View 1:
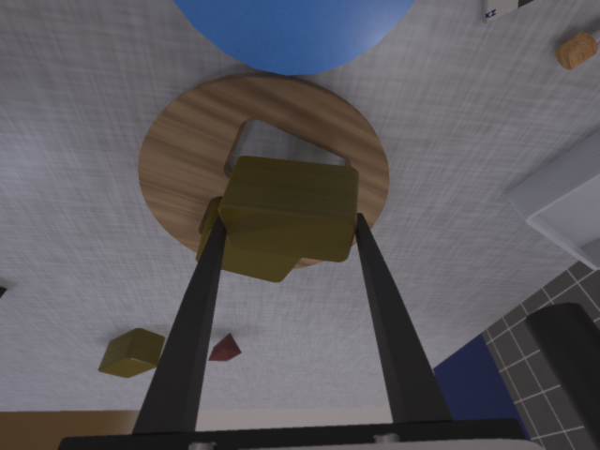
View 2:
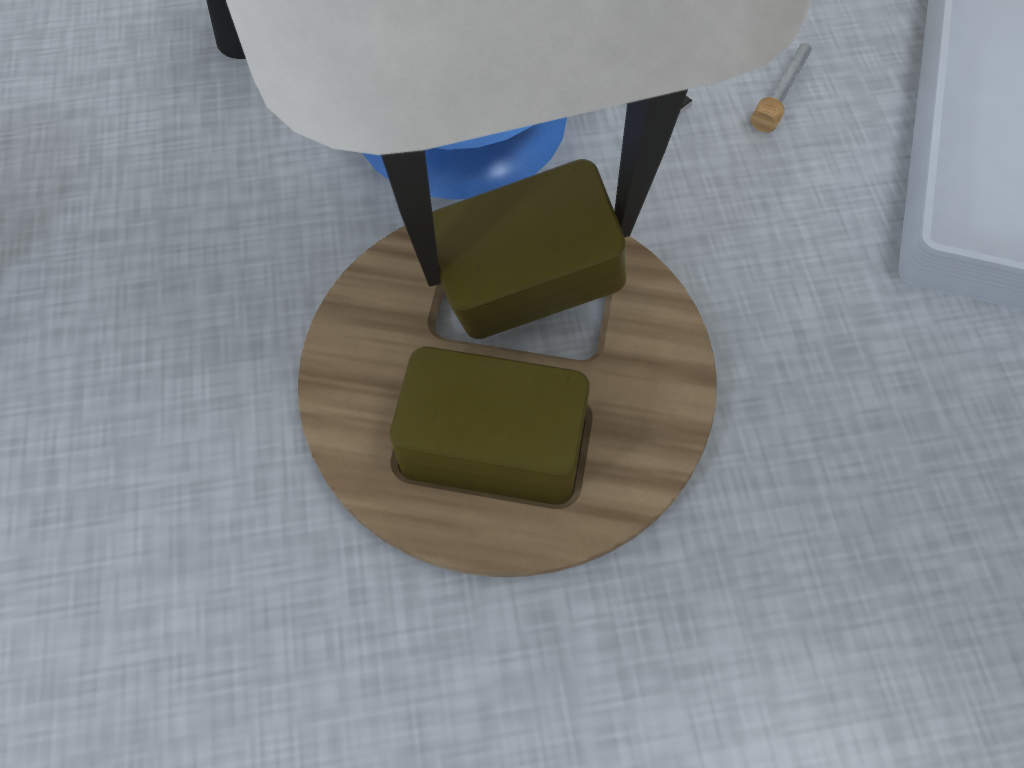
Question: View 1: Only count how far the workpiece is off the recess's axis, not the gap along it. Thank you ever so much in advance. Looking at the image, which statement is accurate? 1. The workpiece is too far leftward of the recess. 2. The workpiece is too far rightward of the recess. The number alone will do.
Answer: 2
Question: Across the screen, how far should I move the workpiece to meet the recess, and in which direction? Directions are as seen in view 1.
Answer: 4.3 mm to the left
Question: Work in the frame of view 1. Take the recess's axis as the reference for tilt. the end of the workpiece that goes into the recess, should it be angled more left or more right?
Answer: left
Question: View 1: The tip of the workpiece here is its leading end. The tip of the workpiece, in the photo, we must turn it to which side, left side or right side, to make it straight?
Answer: left
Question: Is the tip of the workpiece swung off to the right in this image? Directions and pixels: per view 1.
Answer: Yes.
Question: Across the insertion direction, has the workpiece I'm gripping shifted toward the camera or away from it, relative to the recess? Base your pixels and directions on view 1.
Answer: It has shifted toward the camera.
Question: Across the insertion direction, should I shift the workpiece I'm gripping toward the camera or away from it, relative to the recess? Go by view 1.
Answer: I should shift it away from the camera.
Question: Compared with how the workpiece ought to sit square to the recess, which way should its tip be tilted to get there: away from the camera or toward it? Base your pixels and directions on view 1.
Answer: Away from the camera
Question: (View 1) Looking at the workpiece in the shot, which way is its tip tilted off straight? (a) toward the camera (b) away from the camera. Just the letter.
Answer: a
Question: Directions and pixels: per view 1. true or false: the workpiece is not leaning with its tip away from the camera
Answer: true
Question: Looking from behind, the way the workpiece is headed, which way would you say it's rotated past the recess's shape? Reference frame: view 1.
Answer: Counterclockwise.
